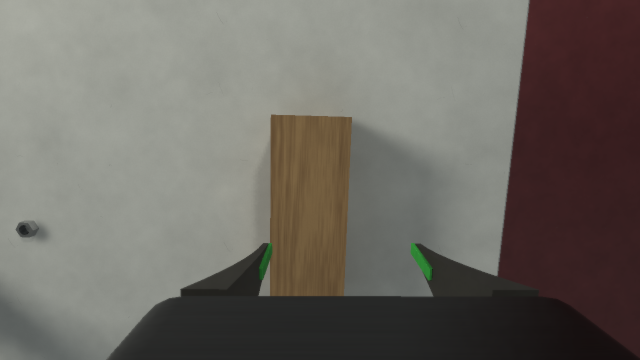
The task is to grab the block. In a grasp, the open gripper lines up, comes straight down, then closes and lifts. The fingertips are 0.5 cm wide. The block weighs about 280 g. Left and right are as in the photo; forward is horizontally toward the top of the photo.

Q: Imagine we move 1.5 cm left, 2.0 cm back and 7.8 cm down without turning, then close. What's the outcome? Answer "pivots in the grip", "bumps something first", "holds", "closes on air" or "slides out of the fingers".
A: closes on air

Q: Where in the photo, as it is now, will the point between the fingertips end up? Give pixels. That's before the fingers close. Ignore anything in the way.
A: [311, 233]

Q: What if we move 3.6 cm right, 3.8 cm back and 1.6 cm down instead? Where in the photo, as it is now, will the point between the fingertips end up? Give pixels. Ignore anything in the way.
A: [408, 305]

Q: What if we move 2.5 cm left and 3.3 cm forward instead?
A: [285, 177]

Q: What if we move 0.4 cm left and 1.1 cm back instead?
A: [331, 270]

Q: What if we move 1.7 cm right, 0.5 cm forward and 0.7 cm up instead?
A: [381, 243]
